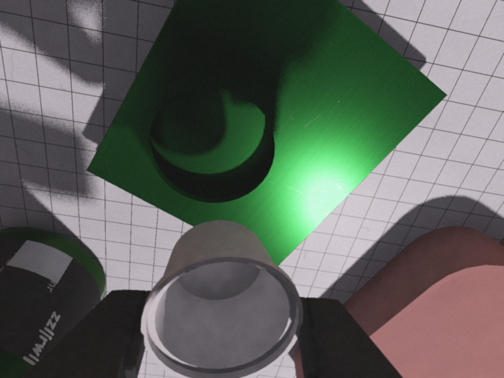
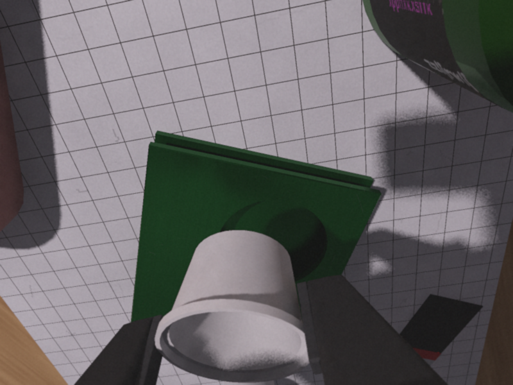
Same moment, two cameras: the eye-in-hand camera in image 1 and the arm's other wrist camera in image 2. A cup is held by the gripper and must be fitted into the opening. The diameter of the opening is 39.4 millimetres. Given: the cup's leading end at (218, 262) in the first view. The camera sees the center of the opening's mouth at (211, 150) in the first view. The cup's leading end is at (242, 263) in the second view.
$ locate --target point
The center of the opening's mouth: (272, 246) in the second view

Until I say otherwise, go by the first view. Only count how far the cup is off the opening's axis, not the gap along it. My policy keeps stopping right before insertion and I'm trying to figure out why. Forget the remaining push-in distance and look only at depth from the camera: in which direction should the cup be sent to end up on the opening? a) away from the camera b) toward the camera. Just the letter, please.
b
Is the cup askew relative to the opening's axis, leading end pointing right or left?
left
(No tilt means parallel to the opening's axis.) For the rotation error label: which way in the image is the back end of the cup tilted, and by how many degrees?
Right, 6°
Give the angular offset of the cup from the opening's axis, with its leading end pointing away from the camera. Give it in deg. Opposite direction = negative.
9
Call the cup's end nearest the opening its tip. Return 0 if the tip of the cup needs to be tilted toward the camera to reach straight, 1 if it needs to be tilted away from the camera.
0
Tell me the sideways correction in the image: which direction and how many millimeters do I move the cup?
Left, 6.1 mm
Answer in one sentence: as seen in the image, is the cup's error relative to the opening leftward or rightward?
Its error is rightward.
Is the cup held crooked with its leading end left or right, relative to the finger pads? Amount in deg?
left, 7°
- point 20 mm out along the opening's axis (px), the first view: (205, 182)
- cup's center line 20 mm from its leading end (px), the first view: (223, 314)
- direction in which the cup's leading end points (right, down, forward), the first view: [-0.13, -0.37, 0.92]
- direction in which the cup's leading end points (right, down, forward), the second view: [0.06, -0.65, 0.75]
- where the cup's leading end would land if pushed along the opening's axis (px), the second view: (243, 204)
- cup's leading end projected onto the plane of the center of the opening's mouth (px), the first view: (223, 204)
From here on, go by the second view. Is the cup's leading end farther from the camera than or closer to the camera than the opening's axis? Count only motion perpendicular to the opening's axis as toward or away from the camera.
closer
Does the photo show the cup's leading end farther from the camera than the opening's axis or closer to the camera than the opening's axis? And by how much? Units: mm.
closer, 18.3 mm
